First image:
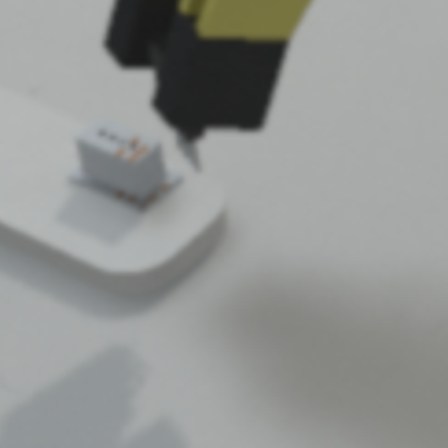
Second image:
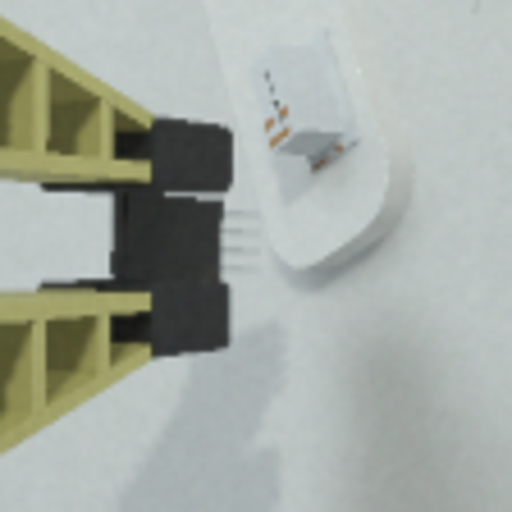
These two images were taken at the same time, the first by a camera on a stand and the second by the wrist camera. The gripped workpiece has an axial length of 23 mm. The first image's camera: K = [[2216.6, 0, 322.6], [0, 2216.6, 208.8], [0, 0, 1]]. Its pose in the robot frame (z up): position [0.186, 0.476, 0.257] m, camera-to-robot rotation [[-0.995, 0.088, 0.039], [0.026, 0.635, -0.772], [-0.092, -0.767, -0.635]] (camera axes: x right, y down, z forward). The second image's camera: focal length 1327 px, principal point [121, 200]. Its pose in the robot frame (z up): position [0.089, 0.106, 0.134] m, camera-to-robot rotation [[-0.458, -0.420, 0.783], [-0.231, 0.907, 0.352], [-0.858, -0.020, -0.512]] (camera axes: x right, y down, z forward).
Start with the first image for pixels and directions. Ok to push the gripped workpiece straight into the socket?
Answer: Not yet. Swing the gripped workpiece's rear end 2.1° toward the camera, pivoting on its tip. Turn it 24.9° counterclockwise, as seen from its rear end. Move the gripped workpiece 12 mm left and 19 mm away from the camera. Then push it straight in.
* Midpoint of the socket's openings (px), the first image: [117, 139]
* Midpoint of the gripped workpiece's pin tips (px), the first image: [189, 160]
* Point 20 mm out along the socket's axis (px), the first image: [100, 50]
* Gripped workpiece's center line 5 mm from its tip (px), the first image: [185, 137]
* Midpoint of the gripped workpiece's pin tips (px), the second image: [258, 242]
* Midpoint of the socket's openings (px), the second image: [273, 97]
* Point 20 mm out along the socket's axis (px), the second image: [158, 89]
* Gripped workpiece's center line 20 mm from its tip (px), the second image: [137, 236]
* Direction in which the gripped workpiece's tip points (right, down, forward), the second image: [0.85, 0.06, 0.52]
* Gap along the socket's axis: 7 mm
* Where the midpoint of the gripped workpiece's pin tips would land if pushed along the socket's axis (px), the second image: [296, 242]
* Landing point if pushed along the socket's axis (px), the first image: [194, 190]
